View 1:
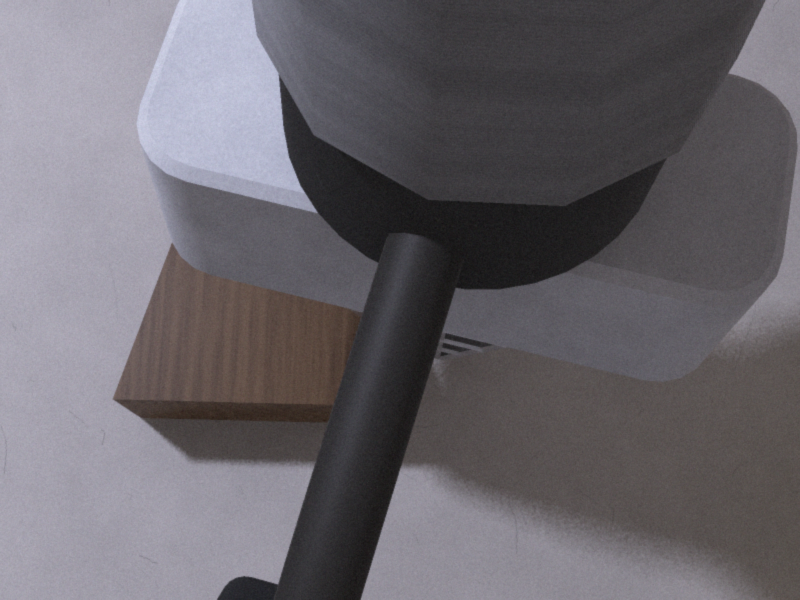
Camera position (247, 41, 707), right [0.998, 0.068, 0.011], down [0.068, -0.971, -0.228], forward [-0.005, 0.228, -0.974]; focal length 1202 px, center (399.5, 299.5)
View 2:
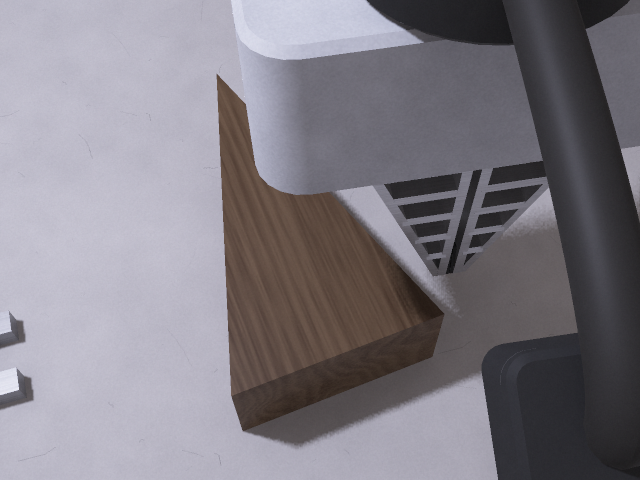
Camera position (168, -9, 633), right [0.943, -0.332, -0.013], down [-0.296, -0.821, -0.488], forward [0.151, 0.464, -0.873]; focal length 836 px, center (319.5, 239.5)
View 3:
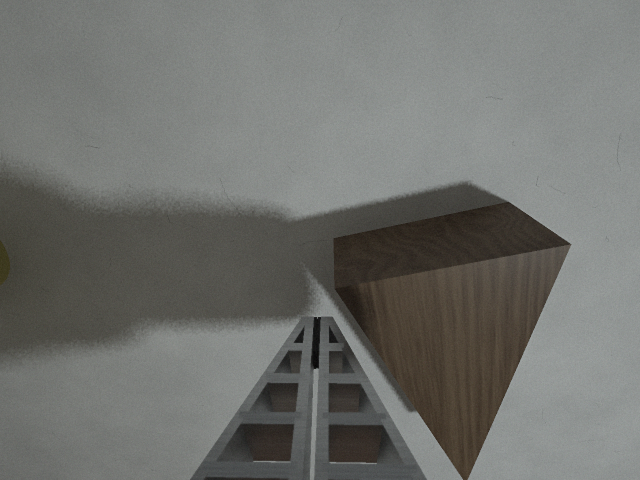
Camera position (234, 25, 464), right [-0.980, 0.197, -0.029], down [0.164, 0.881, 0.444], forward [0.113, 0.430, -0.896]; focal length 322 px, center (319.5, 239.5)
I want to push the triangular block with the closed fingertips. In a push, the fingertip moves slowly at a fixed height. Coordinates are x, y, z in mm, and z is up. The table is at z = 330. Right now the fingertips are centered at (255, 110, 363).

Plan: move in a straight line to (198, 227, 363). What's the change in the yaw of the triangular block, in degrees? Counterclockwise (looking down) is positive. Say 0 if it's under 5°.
0

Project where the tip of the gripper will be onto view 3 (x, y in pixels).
(464, 477)
